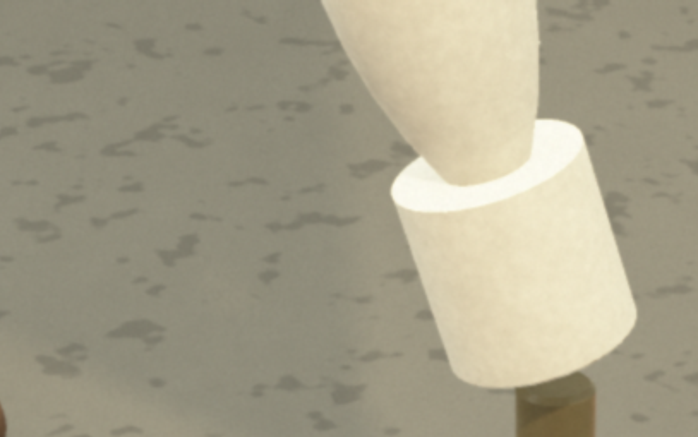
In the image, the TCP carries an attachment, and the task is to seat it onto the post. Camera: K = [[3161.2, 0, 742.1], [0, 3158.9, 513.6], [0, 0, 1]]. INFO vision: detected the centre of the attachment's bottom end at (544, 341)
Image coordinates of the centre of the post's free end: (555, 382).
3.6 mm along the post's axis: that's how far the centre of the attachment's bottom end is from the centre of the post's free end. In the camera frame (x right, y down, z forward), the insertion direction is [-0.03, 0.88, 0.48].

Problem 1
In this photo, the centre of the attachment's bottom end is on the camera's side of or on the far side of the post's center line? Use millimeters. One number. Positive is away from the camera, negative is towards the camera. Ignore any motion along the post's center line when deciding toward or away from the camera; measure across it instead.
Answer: -1.1
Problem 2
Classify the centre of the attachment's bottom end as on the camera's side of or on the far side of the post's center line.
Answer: camera's side
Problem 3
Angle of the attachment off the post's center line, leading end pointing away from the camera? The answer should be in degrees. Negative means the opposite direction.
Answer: 0
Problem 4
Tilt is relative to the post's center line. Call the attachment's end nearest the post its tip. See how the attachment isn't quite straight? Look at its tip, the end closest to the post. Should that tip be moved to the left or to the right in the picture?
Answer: Left
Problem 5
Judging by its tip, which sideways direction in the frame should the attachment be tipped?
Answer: Left
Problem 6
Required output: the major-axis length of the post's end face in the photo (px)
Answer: 68
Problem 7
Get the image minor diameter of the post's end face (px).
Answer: 30
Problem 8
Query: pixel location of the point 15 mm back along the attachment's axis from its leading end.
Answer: (479, 142)
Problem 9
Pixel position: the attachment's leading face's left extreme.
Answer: (452, 365)
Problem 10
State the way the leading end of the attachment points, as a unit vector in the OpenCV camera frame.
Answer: [0.25, 0.84, 0.48]
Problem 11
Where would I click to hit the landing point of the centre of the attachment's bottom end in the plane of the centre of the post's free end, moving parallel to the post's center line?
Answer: (544, 389)
